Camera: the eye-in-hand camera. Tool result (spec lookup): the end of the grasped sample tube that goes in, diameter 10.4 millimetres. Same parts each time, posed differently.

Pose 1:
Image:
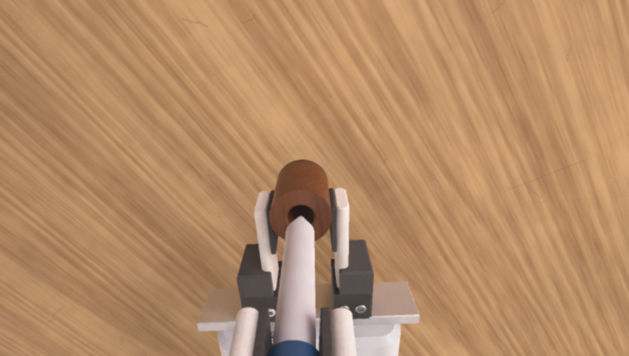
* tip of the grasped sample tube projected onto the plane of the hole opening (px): (300, 218)

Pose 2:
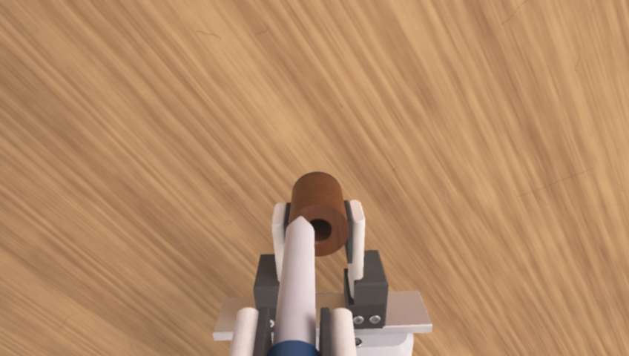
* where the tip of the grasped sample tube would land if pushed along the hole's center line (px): (300, 218)

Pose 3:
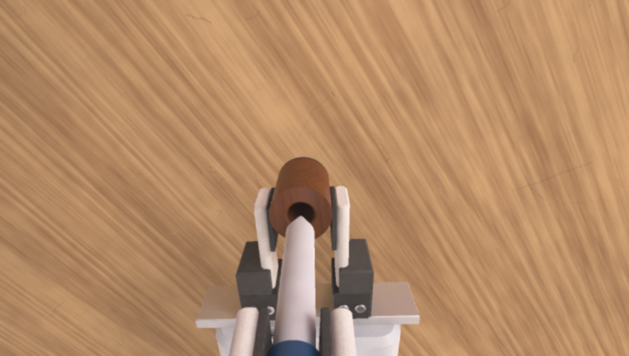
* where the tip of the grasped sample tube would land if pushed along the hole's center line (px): (300, 218)

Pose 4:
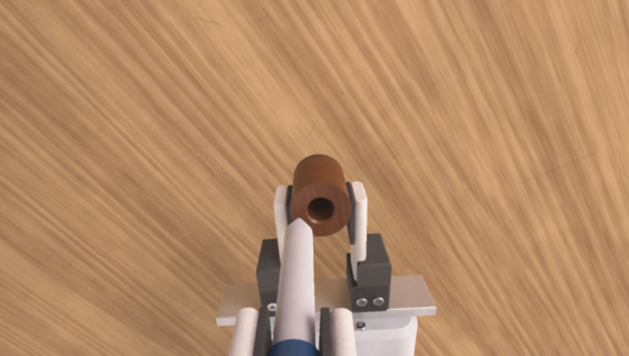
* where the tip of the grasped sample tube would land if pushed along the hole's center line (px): (299, 216)
